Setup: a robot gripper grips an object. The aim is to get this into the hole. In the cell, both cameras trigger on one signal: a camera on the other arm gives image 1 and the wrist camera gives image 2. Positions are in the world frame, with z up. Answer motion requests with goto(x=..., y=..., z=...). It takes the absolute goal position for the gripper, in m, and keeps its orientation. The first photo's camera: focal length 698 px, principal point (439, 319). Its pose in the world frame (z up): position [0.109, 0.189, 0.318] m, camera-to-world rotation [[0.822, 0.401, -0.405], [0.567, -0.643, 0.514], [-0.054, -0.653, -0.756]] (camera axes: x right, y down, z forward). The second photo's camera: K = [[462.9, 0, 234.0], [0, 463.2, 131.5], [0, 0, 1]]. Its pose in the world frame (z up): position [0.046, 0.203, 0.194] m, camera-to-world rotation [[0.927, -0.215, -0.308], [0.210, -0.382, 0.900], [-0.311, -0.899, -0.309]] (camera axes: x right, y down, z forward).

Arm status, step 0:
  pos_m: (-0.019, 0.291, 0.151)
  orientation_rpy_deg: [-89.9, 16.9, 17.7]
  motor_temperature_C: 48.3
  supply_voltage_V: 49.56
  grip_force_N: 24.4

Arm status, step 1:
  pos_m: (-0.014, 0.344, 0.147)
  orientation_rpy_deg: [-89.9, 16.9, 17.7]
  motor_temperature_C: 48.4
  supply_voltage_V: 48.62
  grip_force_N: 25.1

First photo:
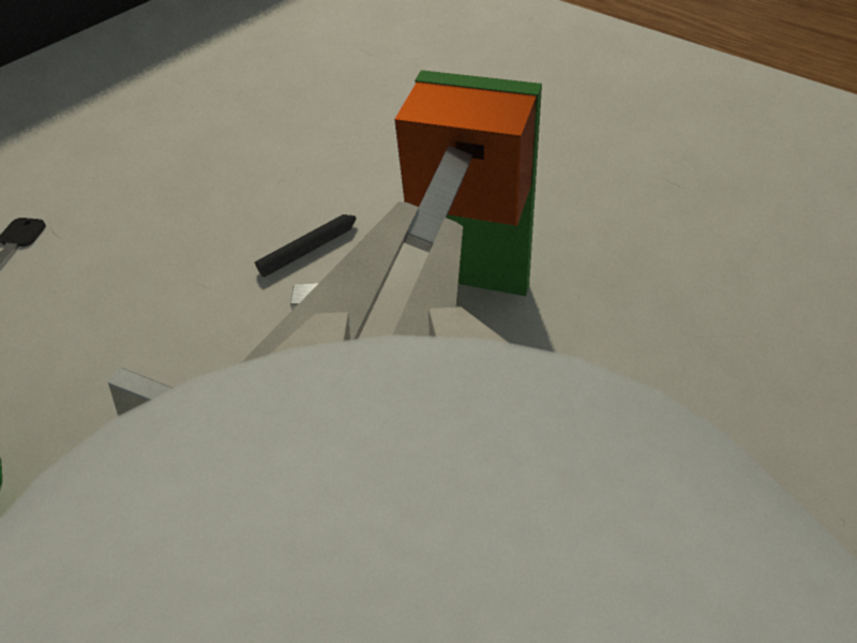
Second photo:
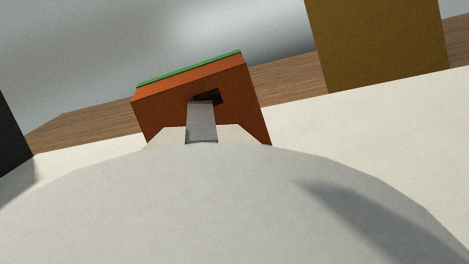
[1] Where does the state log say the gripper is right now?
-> (-0.014, 0.344, 0.147)

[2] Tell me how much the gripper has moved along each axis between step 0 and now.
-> (0.005, 0.053, -0.004)

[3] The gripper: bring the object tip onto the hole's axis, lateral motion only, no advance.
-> goto(x=-0.010, y=0.345, z=0.149)
